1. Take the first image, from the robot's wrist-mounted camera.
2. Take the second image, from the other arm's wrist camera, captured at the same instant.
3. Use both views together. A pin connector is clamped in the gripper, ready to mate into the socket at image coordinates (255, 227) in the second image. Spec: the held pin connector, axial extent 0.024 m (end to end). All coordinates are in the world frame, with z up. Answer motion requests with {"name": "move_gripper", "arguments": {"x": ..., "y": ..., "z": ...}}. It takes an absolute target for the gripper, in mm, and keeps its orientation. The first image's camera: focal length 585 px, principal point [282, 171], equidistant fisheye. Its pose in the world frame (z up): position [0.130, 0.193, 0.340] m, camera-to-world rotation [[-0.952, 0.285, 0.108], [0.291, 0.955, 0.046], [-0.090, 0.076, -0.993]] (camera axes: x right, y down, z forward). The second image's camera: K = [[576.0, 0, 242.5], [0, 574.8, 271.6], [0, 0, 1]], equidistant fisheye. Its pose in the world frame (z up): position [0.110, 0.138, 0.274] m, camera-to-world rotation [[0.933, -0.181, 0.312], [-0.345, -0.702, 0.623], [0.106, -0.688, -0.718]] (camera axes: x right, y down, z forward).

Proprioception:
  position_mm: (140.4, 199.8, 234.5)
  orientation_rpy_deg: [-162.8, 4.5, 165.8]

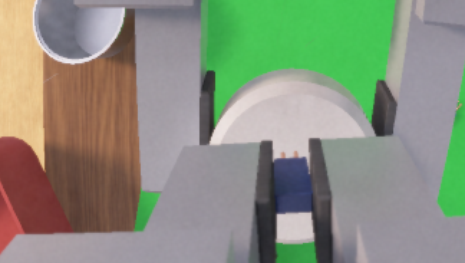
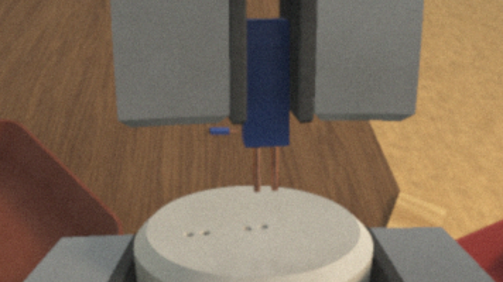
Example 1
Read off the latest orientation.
[-162.8, 4.5, 165.8]

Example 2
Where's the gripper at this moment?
(140.4, 199.8, 234.5)

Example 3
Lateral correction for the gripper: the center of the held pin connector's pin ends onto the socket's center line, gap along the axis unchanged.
{"name": "move_gripper", "arguments": {"x": 141.1, "y": 205.1, "z": 232.8}}
